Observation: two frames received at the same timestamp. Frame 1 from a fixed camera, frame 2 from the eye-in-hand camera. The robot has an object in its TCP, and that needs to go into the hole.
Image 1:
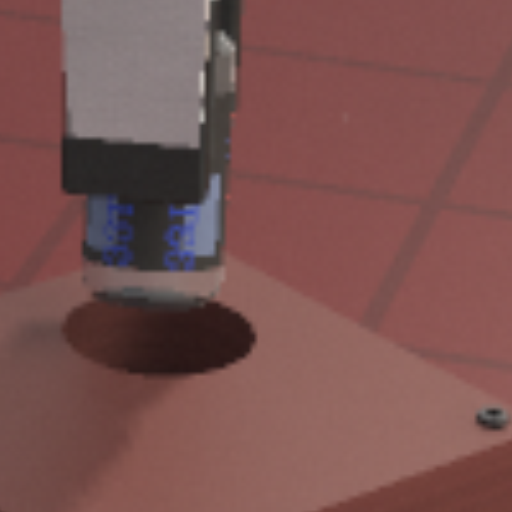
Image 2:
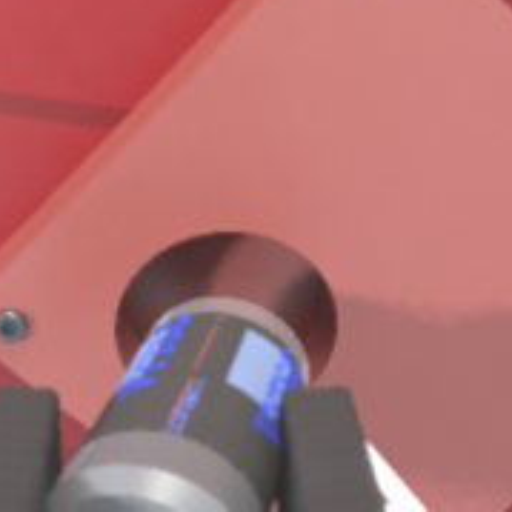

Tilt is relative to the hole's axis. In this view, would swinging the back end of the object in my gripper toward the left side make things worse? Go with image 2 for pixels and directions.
Yes

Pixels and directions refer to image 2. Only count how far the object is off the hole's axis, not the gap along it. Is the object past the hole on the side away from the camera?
Yes

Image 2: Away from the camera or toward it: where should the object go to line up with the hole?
Toward it

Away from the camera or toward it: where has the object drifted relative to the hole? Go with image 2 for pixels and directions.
Away from it
